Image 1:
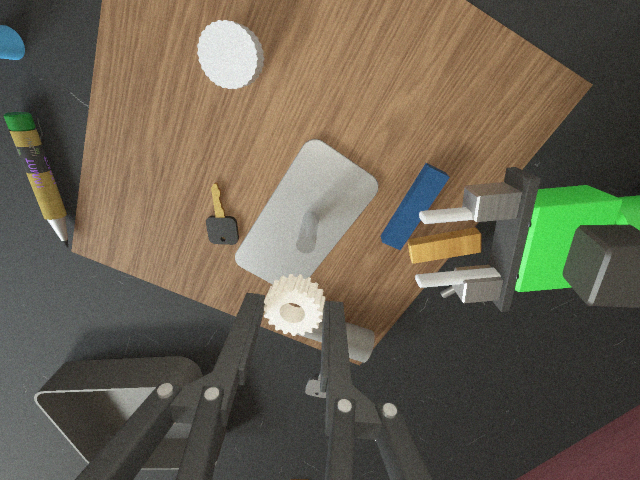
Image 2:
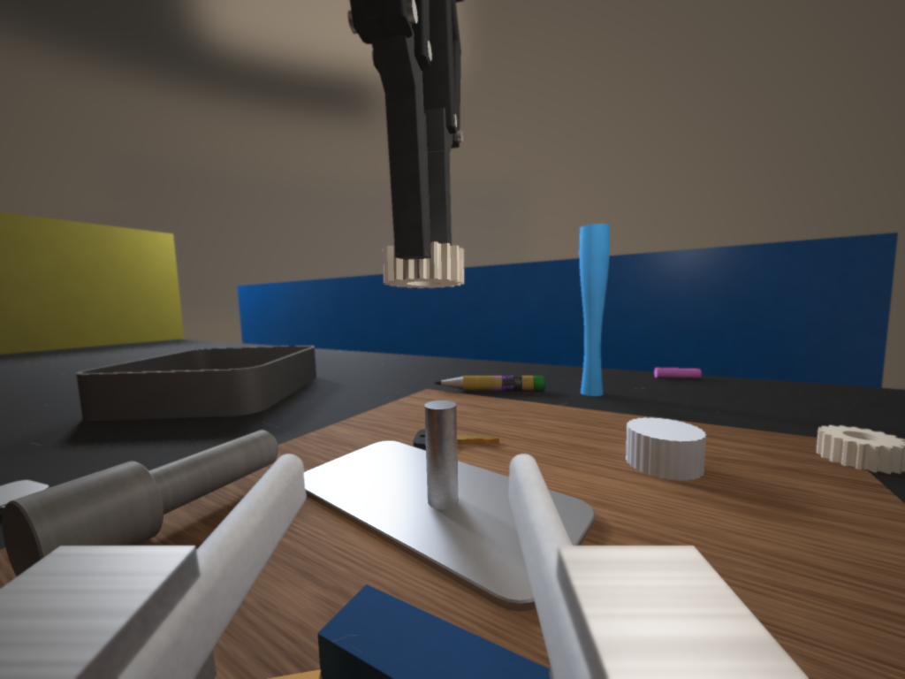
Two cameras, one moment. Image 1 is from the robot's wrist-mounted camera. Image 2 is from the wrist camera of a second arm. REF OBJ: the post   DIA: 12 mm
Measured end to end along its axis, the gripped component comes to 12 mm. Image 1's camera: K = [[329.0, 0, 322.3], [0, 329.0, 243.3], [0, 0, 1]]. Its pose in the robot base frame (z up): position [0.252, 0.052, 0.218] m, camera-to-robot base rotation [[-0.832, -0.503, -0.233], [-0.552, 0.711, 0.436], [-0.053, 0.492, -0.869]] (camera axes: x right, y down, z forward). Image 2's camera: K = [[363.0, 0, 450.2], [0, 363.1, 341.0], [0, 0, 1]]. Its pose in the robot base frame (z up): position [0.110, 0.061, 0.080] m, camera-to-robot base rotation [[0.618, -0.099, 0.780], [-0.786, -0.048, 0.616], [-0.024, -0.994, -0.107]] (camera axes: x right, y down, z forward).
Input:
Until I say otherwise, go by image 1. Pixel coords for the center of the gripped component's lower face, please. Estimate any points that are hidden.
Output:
[297, 297]
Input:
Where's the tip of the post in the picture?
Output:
[305, 245]
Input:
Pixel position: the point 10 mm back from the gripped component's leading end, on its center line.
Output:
[293, 310]
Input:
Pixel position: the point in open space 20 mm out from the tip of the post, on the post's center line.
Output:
[302, 262]
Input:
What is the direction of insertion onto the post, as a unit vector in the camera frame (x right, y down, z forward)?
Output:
[0.05, -0.49, 0.87]
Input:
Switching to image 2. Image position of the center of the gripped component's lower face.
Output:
[424, 283]
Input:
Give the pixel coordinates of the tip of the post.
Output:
[440, 404]
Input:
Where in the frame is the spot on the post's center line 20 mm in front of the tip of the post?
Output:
[438, 352]
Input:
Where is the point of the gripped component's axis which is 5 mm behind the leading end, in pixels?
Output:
[424, 269]
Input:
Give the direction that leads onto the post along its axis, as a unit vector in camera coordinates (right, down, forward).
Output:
[0.02, 0.99, 0.11]
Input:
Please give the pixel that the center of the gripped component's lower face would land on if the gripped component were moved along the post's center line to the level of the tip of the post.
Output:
[427, 404]
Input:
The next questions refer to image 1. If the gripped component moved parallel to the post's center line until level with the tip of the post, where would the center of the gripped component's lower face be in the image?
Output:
[305, 251]
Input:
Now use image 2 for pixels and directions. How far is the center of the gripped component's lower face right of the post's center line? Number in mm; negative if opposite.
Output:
-4.7
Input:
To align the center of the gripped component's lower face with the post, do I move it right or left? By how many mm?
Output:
right, 4.7 mm
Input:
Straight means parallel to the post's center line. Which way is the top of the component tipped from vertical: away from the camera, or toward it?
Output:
away
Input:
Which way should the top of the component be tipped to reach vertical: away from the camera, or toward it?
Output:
toward
